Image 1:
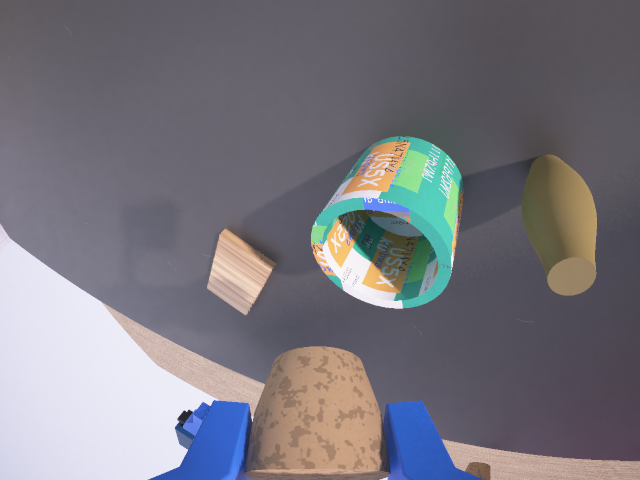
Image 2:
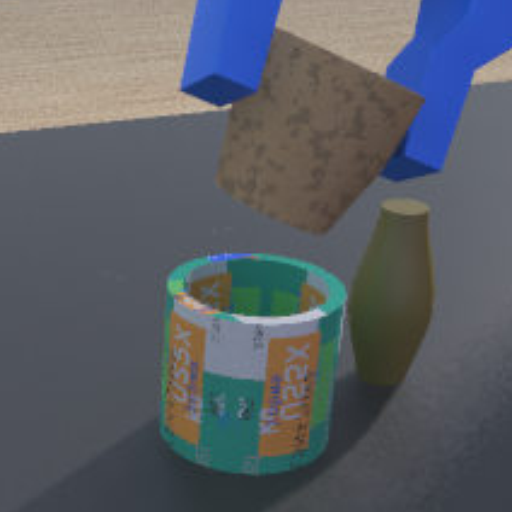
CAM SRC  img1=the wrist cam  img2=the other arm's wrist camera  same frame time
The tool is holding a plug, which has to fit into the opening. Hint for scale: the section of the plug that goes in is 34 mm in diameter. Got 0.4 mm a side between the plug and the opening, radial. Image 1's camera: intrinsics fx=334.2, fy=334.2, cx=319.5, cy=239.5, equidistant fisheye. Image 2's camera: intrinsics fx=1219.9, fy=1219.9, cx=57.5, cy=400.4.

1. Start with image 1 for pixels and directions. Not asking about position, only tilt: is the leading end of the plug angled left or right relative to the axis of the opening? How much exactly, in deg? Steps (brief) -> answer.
Leading end at (317, 367)
30 mm back along its center line: (317, 469)
If it were straight, that would be at (270, 458)
The difference has a component of 46.6 px right
At about 3.93 px/mm, that's 46.6 / 3.93 = 11.9 mm
Its rear end leans asin(11.9 / 30) = 23° that way, so its leading end points left
Final answer: left, 23 degrees

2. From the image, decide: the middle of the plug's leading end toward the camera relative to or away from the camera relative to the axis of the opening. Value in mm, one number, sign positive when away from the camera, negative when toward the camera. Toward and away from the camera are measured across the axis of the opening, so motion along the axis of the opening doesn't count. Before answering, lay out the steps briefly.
Image 1: leading end at (317, 367), opening at (378, 260)
Image 2: leading end at (270, 206), opening at (256, 286)
Let g be the gap along the axis, d the offset away from image 1's camera, and s the offset to the right in image 1
s ≈ -2.5 mm
In image 1 it looks 35.5 mm out along the axis: 0.73 g + 0.68 d + 0.01 s = 35.5
In image 2 it looks 16.9 mm out along the axis: 0.92 g - 0.39 d + 0.07 s = 16.9
Solving: g = 28.0 mm, d = 22.2 mm
Final answer: 22.2

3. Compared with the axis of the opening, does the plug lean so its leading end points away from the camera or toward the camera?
away

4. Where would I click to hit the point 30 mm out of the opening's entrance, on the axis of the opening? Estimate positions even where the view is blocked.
(338, 347)

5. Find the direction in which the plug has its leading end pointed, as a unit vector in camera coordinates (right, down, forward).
[0.00, -0.67, 0.74]

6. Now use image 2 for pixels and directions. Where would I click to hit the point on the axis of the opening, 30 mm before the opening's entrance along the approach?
(266, 164)

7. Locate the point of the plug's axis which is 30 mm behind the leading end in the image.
(338, 72)

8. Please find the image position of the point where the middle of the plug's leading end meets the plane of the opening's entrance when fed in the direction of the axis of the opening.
(259, 326)

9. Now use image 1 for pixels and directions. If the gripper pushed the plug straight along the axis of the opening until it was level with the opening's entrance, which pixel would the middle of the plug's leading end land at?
(351, 298)

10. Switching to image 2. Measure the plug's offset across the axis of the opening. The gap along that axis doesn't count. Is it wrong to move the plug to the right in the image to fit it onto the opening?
Yes

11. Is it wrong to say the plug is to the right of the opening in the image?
No
